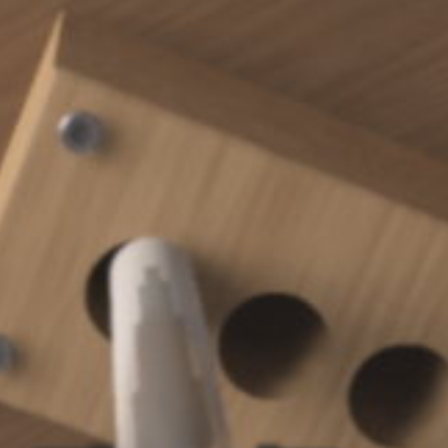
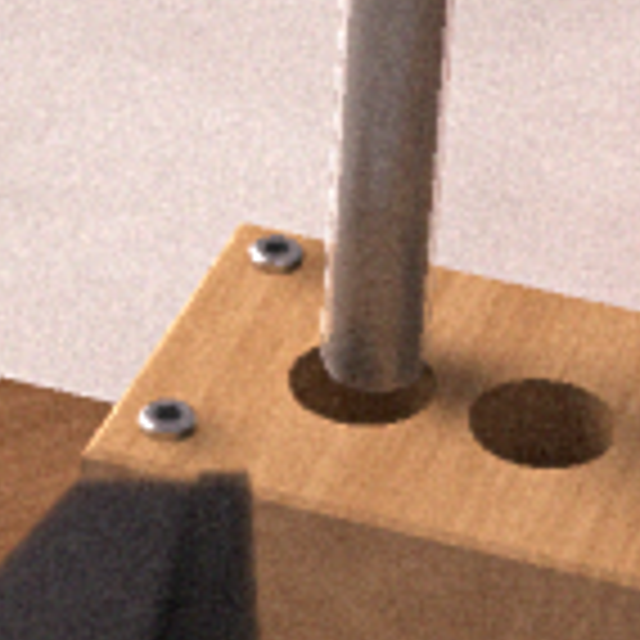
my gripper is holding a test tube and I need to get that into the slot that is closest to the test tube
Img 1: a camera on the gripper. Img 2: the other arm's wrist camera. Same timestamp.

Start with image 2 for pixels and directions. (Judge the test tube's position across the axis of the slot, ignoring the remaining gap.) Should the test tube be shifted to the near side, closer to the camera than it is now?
Yes
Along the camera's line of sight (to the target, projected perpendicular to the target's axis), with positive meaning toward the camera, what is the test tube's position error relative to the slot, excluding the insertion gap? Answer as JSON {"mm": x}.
{"mm": -2.4}
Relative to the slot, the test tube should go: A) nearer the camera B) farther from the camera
A
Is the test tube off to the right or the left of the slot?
It's off to the right.
